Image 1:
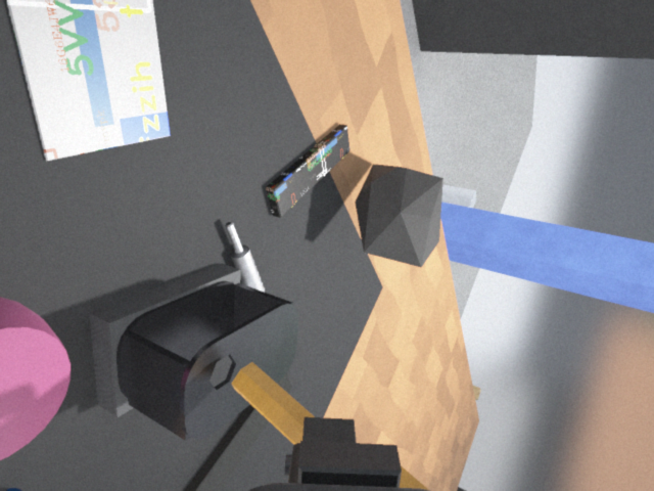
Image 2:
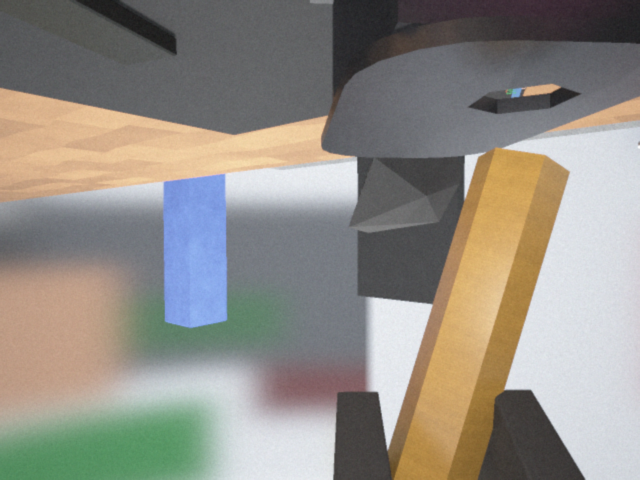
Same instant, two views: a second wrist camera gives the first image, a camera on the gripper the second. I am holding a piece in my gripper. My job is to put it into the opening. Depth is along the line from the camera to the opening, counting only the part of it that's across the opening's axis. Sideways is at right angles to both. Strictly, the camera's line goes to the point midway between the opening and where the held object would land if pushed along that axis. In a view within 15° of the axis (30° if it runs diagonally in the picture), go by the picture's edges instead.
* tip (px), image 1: (243, 375)
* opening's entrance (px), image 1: (223, 372)
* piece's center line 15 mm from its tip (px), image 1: (273, 402)
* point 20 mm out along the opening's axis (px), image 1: (266, 393)
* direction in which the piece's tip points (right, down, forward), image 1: [-0.76, -0.52, 0.38]
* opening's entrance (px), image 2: (521, 100)
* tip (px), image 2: (522, 163)
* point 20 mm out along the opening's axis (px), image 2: (520, 252)
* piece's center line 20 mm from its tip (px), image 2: (479, 304)
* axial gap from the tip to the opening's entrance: 8 mm
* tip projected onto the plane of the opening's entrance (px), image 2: (522, 104)
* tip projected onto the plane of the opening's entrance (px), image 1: (226, 367)

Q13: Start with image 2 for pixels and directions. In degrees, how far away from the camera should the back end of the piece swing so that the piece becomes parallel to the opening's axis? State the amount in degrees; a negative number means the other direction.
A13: 10

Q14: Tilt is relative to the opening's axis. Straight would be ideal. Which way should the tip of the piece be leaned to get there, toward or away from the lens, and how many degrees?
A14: Toward the lens, 10°

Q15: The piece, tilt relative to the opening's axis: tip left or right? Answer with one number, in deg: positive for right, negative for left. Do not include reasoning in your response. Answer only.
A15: 15

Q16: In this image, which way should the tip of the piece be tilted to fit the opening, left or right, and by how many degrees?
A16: Left, 15 degrees

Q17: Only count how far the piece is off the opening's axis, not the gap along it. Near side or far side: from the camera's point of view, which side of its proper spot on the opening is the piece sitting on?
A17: Far side

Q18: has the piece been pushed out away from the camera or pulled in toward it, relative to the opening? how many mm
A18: pushed out away from the camera, 2 mm
